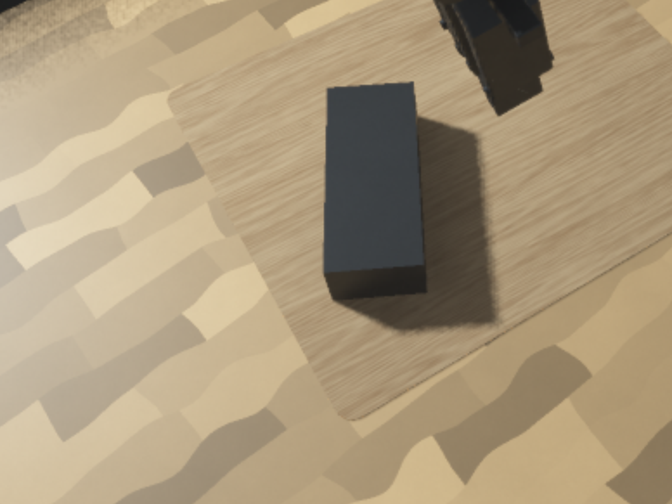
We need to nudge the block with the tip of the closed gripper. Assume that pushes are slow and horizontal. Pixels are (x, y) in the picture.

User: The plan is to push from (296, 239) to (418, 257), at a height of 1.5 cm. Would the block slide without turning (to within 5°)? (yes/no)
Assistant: no
